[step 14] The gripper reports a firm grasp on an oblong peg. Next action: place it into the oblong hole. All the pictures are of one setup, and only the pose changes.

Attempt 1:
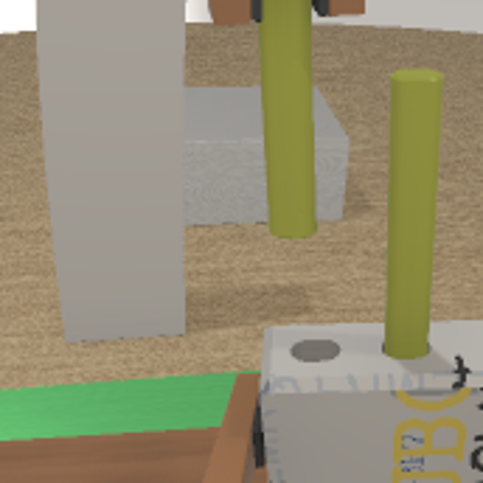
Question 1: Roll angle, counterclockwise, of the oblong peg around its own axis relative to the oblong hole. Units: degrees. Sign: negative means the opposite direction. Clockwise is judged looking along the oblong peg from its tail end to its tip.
-8
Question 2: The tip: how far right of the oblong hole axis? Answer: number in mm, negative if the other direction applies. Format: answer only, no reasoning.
-2.8
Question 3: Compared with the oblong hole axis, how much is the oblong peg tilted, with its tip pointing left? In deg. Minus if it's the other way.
0
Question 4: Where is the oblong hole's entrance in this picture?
[315, 350]
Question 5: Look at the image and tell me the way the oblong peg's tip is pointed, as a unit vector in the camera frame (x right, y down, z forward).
[0.00, 0.78, 0.63]
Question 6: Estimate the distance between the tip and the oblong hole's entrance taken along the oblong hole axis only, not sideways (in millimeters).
22.5

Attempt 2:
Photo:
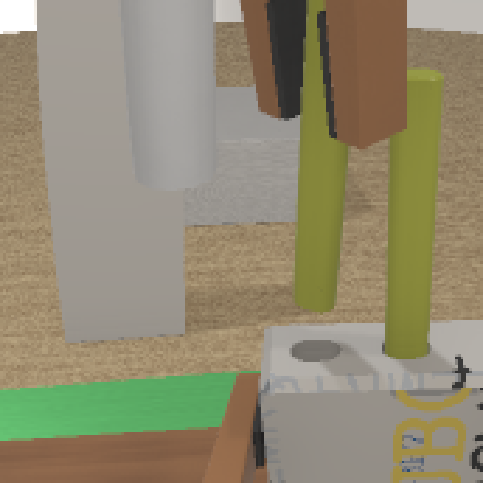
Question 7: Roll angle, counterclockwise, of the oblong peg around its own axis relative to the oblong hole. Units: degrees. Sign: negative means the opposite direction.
-23
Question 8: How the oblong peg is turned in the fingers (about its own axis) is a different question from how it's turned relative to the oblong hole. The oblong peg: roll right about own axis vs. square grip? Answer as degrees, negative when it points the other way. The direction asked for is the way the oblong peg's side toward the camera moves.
26
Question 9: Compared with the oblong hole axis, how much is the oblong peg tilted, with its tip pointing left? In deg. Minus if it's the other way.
4
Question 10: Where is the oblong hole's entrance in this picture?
[315, 350]
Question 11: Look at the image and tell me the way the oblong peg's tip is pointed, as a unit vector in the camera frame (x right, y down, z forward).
[-0.09, 0.68, 0.72]
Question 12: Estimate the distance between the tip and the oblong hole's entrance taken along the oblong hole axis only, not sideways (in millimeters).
7.0

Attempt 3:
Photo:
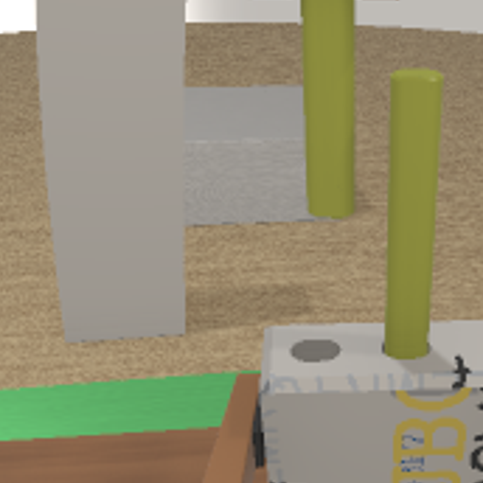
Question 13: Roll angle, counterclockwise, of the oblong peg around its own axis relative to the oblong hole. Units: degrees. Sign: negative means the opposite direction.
-9
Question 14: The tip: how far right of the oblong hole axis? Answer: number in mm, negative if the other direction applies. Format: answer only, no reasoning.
3.2
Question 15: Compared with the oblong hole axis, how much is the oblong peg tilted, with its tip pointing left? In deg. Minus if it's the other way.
0
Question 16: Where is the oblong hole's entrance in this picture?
[315, 350]
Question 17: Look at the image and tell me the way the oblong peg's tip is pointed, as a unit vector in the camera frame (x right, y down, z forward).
[0.00, 0.77, 0.64]
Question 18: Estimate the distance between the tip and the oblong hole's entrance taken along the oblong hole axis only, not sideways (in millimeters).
25.4

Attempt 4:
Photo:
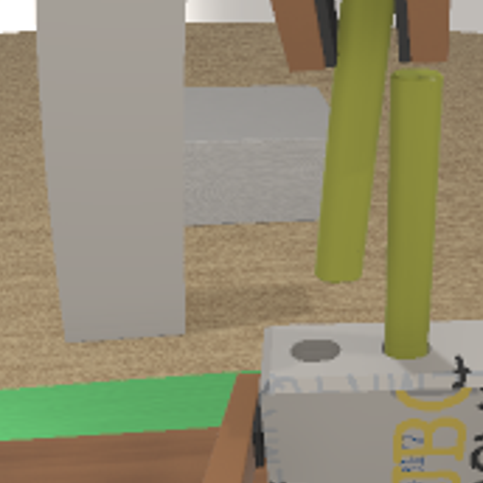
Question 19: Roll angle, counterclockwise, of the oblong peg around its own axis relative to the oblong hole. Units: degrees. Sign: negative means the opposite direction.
19
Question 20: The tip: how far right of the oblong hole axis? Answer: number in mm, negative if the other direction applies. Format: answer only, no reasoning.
4.0
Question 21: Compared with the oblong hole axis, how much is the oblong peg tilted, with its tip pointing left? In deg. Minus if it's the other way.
6
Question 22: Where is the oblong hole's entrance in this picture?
[315, 350]
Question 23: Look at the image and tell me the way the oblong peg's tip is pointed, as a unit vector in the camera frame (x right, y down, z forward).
[-0.11, 0.83, 0.54]
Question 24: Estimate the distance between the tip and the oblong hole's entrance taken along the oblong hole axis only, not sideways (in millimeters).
17.6

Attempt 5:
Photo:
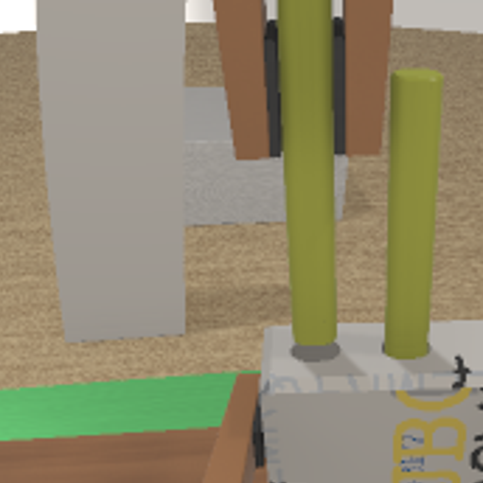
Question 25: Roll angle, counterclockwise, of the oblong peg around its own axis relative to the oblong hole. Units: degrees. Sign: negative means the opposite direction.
0
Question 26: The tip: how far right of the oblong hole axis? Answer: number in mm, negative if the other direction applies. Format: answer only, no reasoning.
0.0
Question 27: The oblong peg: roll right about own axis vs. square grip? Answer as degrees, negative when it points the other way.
0
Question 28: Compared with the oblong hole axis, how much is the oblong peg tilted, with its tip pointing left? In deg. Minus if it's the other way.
0
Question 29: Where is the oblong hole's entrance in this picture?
[315, 350]
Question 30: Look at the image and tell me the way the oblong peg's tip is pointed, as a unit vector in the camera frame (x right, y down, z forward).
[0.00, 0.77, 0.64]
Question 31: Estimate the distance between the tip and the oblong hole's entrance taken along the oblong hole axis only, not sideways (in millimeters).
2.6

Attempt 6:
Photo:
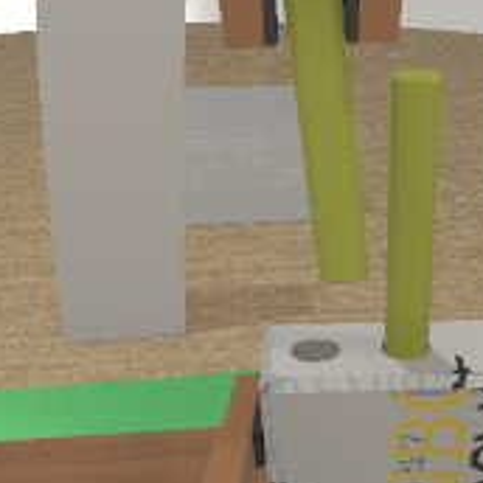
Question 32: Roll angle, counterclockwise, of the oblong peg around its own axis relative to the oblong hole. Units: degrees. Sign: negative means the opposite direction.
-4
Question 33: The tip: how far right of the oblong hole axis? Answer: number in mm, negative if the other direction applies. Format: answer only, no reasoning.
4.9
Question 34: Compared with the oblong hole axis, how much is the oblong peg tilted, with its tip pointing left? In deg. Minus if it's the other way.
-5
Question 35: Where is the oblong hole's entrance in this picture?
[315, 350]
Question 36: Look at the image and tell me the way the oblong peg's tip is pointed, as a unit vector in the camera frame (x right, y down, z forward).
[0.09, 0.82, 0.57]
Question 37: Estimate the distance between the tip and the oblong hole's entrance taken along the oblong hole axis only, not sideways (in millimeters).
21.5

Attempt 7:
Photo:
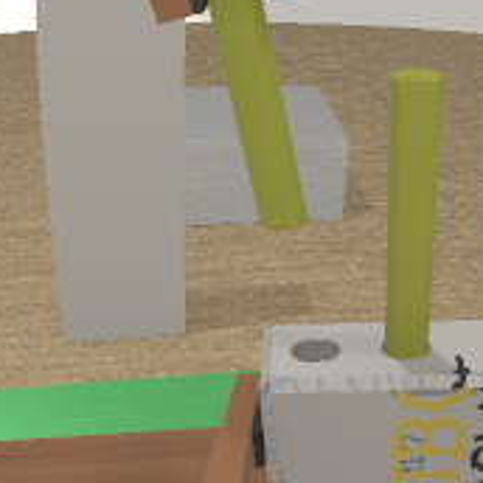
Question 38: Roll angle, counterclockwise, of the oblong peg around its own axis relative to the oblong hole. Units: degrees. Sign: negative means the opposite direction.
-18
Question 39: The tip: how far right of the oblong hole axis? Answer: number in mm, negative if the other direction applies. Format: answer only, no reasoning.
-4.0
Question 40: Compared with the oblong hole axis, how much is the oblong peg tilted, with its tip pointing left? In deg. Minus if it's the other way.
-9
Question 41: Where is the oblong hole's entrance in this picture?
[315, 350]
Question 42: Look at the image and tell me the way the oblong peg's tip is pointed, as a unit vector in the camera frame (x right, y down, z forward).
[0.15, 0.75, 0.64]
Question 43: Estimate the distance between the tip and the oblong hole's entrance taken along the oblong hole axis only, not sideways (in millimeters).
25.0
